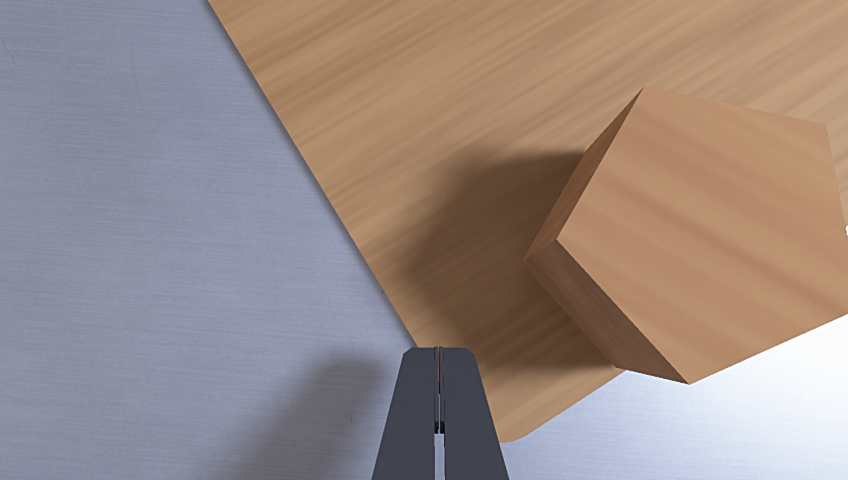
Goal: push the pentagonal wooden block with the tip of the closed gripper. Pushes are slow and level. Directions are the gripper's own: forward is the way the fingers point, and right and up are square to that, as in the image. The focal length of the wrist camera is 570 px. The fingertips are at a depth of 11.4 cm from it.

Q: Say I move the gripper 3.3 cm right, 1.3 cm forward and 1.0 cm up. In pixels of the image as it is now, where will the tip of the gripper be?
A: (601, 270)

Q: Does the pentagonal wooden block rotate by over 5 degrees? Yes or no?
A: No

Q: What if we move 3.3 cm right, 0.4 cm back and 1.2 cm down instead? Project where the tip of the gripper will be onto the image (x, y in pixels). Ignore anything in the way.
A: (596, 402)

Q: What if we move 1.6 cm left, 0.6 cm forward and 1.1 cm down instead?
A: (366, 361)
